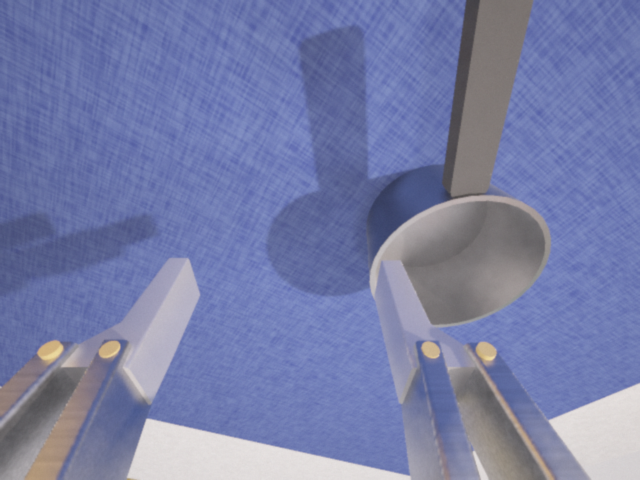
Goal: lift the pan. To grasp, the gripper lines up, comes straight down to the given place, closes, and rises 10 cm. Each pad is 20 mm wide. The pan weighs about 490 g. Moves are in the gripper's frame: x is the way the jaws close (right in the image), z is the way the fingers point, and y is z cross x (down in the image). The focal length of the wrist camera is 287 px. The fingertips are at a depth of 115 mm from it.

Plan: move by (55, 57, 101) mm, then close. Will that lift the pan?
Yes.

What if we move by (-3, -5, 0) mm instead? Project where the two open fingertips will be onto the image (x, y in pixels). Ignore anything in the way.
(183, 268) and (371, 269)

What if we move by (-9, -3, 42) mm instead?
(204, 216) and (347, 218)
